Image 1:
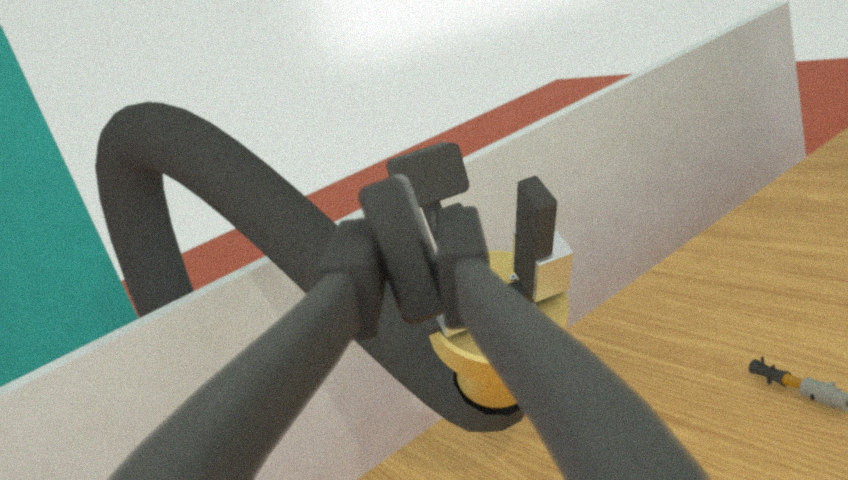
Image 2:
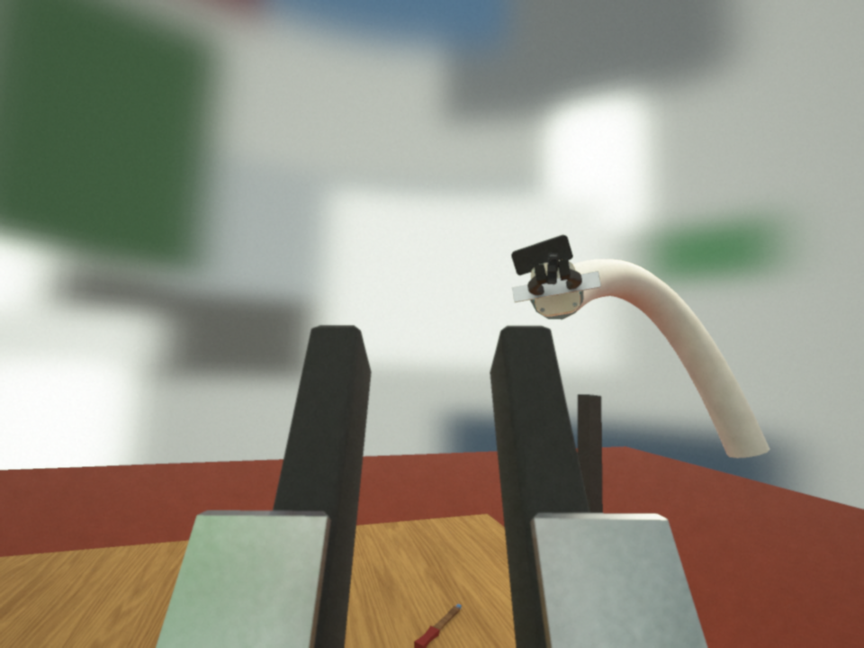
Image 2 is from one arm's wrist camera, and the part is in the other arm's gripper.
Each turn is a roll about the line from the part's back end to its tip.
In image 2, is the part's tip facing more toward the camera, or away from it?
Toward
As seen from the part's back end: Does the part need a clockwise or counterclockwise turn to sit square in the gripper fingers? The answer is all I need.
Clockwise
